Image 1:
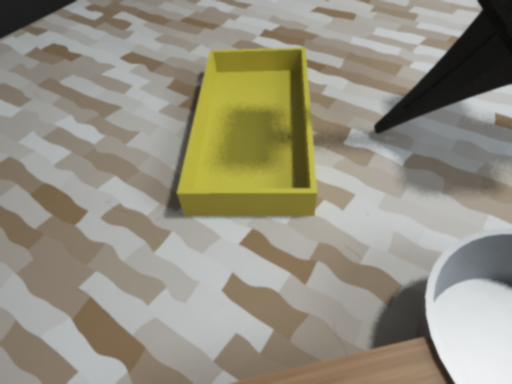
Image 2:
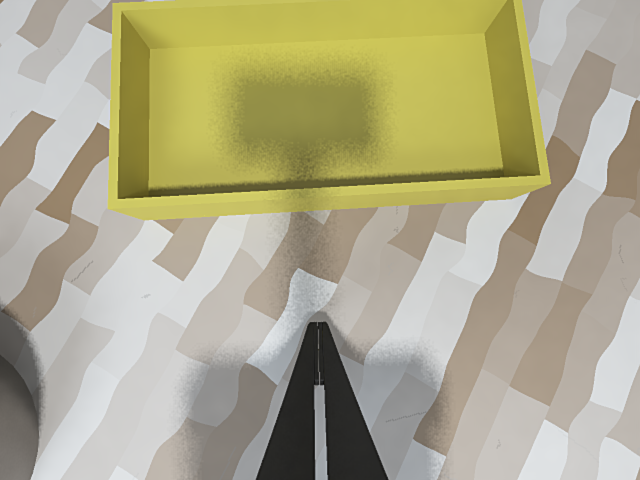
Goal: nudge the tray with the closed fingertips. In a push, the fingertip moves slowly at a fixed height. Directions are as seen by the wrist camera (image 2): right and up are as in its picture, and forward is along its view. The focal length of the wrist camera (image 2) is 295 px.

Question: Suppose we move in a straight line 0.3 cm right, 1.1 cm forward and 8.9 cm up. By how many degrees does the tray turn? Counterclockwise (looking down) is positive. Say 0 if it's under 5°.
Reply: 0

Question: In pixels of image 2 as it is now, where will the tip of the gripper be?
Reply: (323, 140)

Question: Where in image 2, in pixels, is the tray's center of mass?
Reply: (324, 113)
